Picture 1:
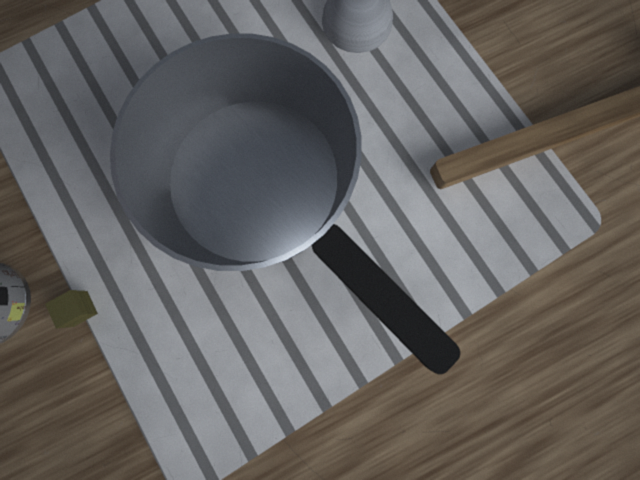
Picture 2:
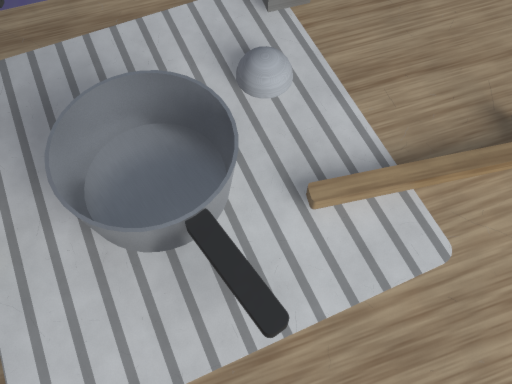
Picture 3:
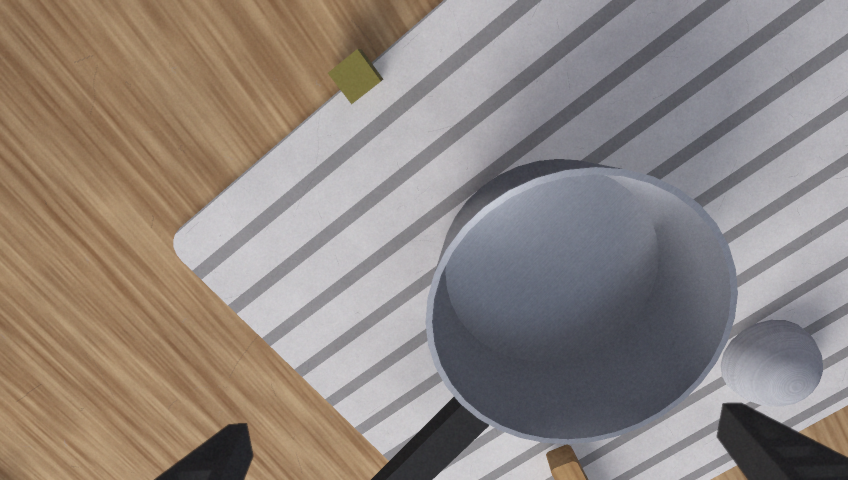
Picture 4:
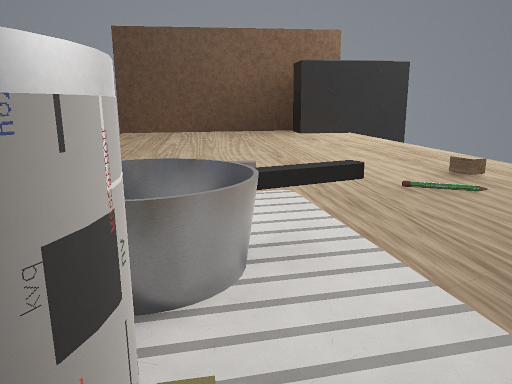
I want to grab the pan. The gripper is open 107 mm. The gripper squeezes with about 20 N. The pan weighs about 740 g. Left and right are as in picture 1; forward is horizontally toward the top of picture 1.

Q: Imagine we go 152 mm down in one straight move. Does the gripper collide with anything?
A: No.
